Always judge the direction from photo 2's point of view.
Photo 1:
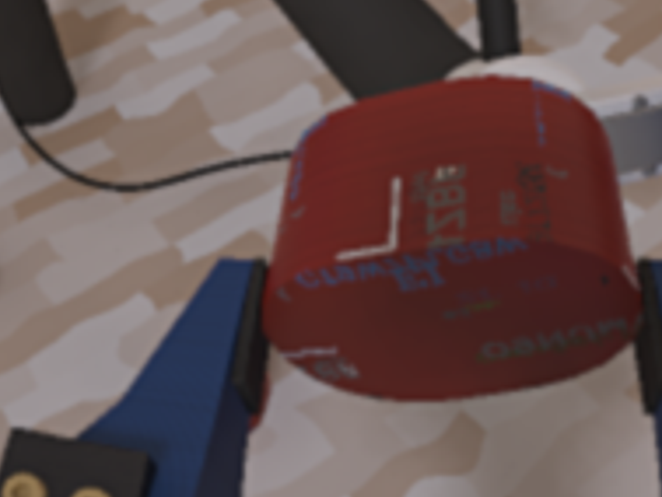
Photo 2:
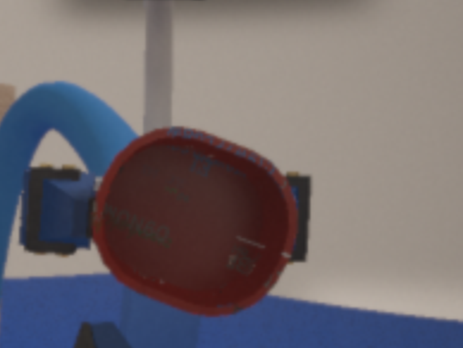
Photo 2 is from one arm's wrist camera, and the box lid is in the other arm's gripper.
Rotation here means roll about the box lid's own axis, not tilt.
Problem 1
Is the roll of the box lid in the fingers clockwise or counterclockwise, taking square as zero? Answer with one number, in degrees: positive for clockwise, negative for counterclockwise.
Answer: 18
